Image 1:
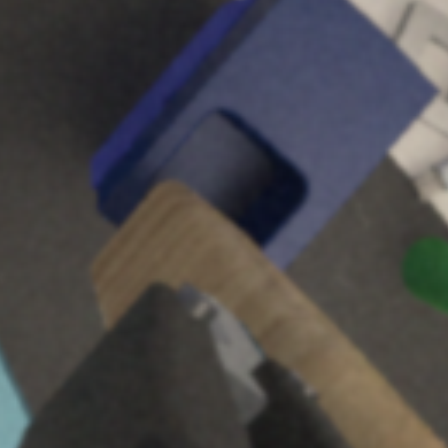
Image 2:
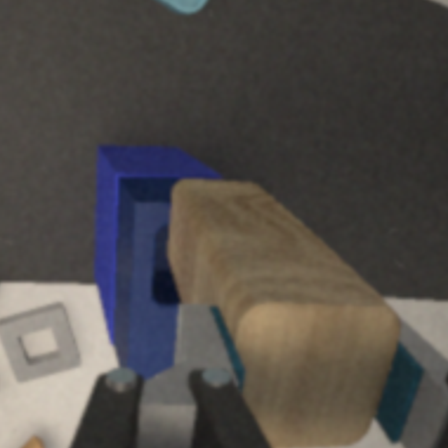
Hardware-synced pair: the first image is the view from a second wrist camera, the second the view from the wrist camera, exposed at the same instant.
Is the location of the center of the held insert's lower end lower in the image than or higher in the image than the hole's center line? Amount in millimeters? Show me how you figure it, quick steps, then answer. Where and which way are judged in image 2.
Tip at (215, 224), hole at (196, 266)
Gap along the axis ≈ 15.2 mm
Pushed straight in, it lands at (204, 214)
Its miss has a component of 52.0 px toward the top of the picture
Scale that way ≈ 2.25 px/mm
Offset = 52.0 / 2.25 = 23.1 mm
So: 23.1 mm higher
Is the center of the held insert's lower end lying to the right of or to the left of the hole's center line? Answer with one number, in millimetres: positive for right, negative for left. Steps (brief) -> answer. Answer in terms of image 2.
Tip at (215, 224), hole at (196, 266)
Gap along the axis ≈ 15.2 mm
Pushed straight in, it lands at (204, 214)
Its miss has a component of 6.2 px right
Scale that way ≈ 2.29 px/mm
Offset = 6.2 / 2.29 = 2.7 mm
So: +2.7
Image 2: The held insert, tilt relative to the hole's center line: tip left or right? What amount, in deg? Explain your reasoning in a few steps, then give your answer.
Tip at (215, 224)
50 mm back along its center line: (245, 271)
If it were straight, that would be at (262, 271)
The difference has a component of 16.4 px left
At about 3.05 px/mm, that's 16.4 / 3.05 = 5.4 mm
Its tail end leans asin(5.4 / 50) = 6° that way, so its tip points right
So: 6° right
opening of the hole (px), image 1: (227, 193)
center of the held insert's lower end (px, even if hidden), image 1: (175, 262)
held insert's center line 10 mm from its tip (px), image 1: (182, 274)
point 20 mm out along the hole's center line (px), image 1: (239, 203)
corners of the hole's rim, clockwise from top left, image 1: (220, 101), (316, 187), (232, 281), (135, 200)
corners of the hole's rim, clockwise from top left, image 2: (157, 224), (241, 226), (231, 304), (151, 306)
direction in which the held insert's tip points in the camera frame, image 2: [-0.06, -0.46, 0.88]
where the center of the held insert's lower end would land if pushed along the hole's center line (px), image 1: (170, 250)
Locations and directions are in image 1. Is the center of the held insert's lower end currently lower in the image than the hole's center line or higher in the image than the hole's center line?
lower
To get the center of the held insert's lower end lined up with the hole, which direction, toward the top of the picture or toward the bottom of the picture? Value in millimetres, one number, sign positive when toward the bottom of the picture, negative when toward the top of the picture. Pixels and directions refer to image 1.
-17.3
